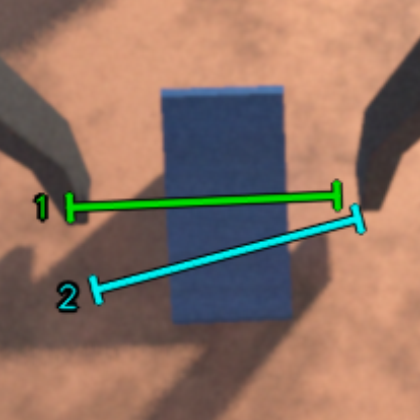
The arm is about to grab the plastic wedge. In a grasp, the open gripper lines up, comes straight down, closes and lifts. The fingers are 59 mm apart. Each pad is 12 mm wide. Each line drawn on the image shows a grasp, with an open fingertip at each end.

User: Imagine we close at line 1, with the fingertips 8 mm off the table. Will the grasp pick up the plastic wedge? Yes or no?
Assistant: Yes
